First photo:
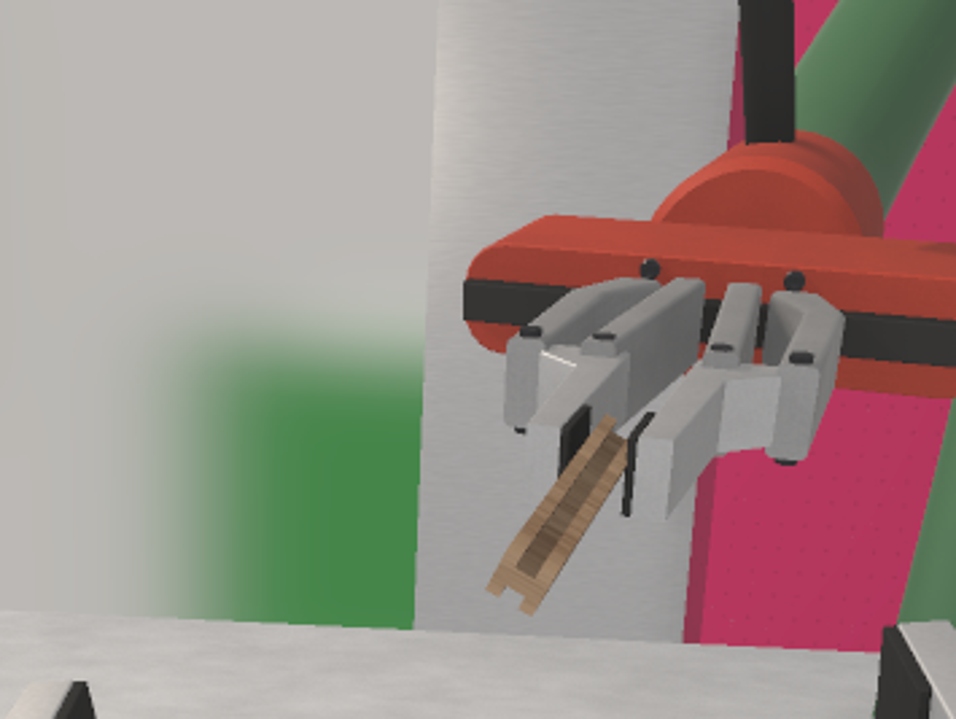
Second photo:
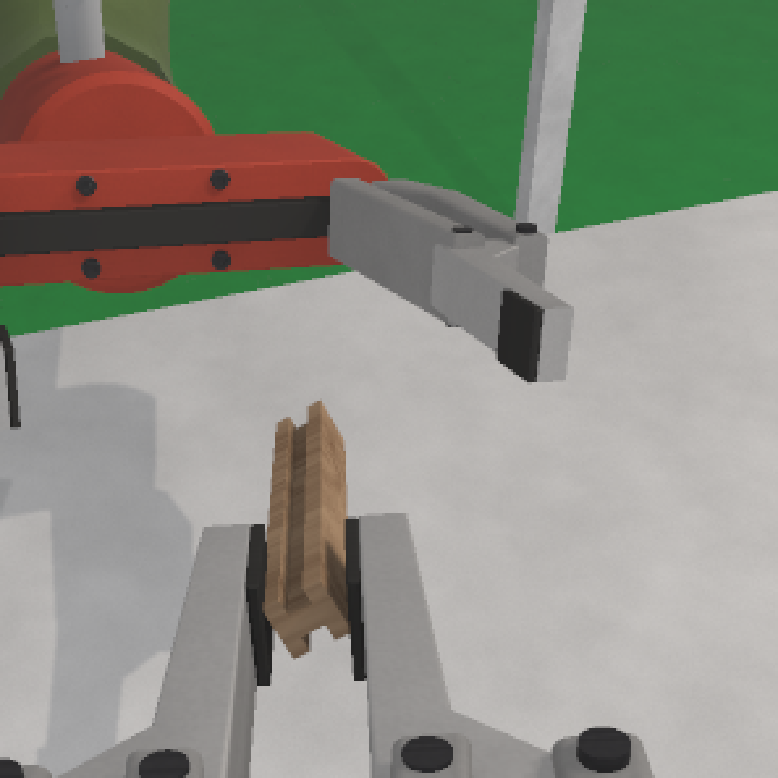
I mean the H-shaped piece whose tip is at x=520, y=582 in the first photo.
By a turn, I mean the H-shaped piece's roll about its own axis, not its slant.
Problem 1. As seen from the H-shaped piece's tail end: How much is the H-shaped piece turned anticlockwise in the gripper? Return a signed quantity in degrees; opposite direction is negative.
24.2

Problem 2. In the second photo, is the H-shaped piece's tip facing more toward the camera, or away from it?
Away

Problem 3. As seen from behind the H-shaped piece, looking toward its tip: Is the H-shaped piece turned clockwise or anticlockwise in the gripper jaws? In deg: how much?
24.2 degrees anticlockwise
